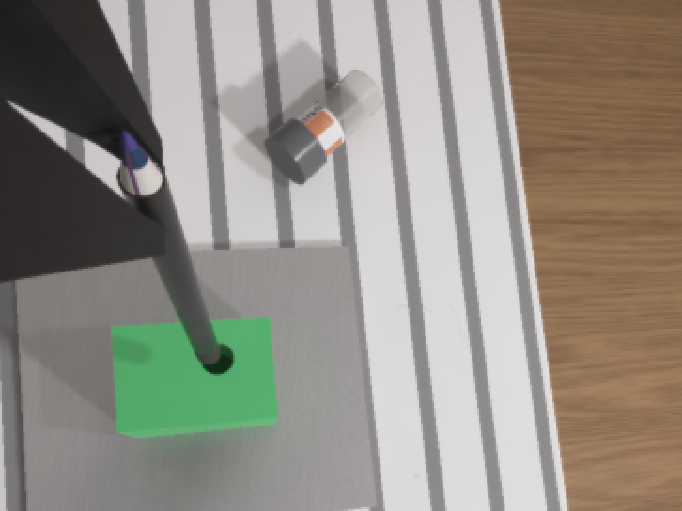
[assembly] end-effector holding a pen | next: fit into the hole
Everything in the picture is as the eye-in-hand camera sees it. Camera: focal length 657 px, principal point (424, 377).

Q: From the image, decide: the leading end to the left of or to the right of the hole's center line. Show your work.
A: Leading end at (208, 354), hole at (217, 358)
Gap along the axis ≈ 28.9 mm
Pushed straight in, it lands at (213, 367)
Its miss has a component of 3.7 px left
Scale that way ≈ 2.79 px/mm
Offset = 3.7 / 2.79 = 1.3 mm
So: left
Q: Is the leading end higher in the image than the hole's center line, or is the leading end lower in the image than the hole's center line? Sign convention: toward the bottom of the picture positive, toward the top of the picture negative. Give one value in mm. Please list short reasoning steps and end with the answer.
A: Leading end at (208, 354), hole at (217, 358)
Gap along the axis ≈ 28.9 mm
Pushed straight in, it lands at (213, 367)
Its miss has a component of 8.7 px toward the bottom of the picture
Scale that way ≈ 2.63 px/mm
Offset = 8.7 / 2.63 = 3.3 mm
So: 3.3
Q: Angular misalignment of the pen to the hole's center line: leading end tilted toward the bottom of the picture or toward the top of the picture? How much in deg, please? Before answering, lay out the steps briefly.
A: Leading end at (208, 354)
50 mm back along its center line: (189, 304)
If it were straight, that would be at (196, 321)
The difference has a component of 17.2 px toward the top of the picture
At about 3.76 px/mm, that's 17.2 / 3.76 = 4.6 mm
Its top leans asin(4.6 / 50) = 5° that way, so its leading end points toward the bottom of the picture
So: down, 5°
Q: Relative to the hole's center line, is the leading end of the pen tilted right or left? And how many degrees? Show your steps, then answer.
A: Leading end at (208, 354)
50 mm back along its center line: (189, 304)
If it were straight, that would be at (196, 321)
The difference has a component of 8.2 px left
At about 4.07 px/mm, that's 8.2 / 4.07 = 2.0 mm
Its top leans asin(2.0 / 50) = 2° that way, so its leading end points right
So: right, 2°
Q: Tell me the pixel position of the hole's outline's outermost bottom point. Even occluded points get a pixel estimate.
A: (216, 374)
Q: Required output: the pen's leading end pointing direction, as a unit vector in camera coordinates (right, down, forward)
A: [-0.21, 0.23, 0.95]
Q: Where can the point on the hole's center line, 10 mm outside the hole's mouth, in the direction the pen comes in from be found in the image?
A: (215, 354)
